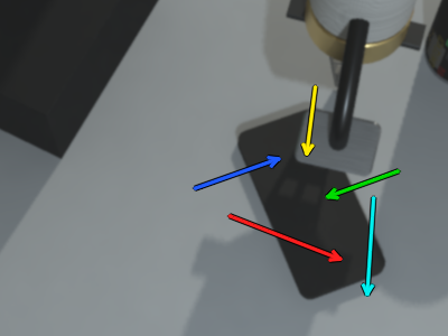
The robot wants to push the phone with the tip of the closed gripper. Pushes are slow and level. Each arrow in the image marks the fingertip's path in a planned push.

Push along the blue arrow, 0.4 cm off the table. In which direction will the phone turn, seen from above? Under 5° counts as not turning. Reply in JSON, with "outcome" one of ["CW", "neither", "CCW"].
{"outcome": "CW"}
